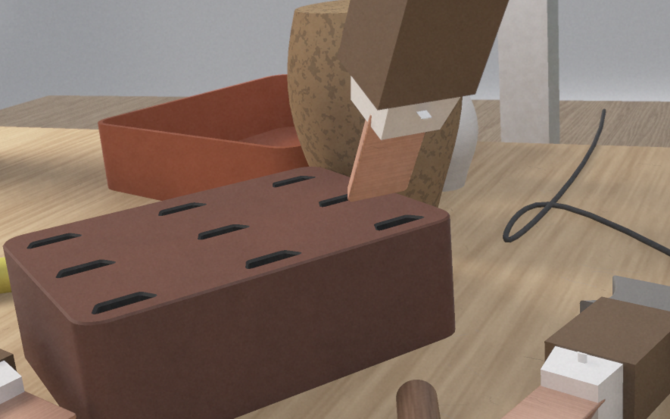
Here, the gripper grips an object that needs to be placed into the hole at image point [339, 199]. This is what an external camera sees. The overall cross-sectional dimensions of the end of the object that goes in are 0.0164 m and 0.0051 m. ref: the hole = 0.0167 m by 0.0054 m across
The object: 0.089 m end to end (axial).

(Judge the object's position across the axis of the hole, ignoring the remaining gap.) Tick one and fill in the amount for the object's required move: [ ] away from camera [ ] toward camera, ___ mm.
Away from camera, 91 mm

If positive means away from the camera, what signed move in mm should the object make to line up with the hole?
+91 mm

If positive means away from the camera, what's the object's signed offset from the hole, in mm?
-91 mm

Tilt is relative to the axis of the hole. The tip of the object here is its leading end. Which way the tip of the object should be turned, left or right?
It should be turned to the right.

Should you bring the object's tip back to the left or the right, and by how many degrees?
The right, 15°

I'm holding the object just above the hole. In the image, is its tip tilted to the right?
No

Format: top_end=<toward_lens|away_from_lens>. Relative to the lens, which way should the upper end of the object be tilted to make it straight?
top_end=away_from_lens

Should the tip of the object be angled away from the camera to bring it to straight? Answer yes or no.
no

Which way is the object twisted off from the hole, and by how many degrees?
Clockwise, 5°

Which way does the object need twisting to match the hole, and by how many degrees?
Counterclockwise, 5°

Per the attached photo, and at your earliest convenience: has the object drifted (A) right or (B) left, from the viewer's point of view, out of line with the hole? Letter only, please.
A

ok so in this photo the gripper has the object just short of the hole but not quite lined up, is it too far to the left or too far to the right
too far to the right
